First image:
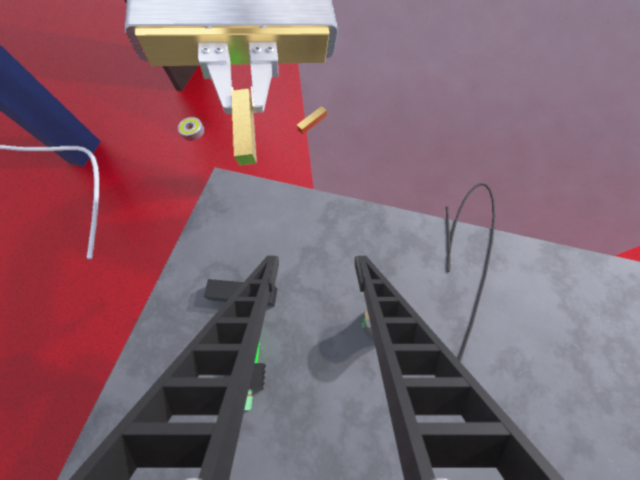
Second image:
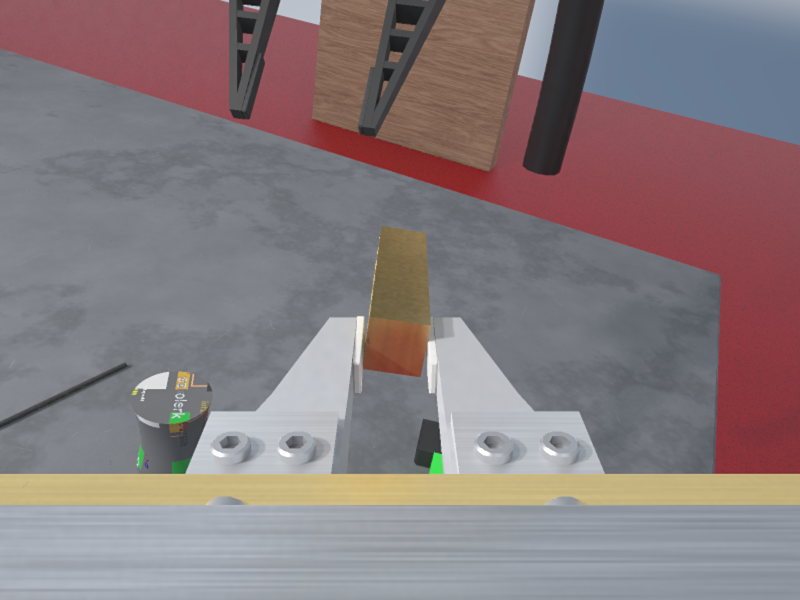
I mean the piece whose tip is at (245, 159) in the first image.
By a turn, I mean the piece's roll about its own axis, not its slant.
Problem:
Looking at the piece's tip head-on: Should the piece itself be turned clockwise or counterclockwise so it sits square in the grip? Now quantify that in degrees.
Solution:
9° clockwise
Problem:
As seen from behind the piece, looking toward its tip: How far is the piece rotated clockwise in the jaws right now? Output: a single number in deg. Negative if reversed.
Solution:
9
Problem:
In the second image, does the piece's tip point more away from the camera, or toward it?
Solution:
Away
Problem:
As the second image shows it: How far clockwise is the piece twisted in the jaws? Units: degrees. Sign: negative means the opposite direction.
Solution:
9
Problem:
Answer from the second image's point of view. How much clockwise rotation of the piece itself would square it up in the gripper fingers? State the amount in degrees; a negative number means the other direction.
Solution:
-9
